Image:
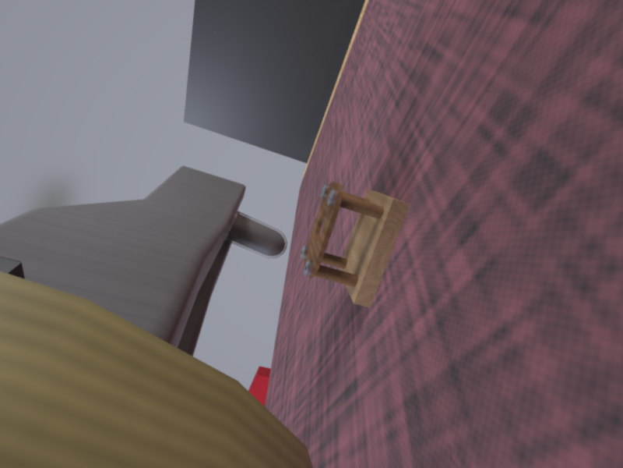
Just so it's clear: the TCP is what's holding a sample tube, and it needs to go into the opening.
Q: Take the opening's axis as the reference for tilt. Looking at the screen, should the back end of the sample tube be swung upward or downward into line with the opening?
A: downward
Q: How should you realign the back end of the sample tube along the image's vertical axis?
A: Tilt it down
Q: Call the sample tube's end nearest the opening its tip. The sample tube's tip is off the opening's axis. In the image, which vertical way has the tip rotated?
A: Down
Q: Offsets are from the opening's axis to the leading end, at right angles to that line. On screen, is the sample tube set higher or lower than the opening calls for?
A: lower
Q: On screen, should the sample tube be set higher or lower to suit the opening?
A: higher
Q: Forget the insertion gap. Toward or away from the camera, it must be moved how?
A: Away from the camera
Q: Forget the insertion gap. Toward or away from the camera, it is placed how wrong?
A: Too much toward the camera
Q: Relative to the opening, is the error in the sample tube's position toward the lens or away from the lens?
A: Toward the lens
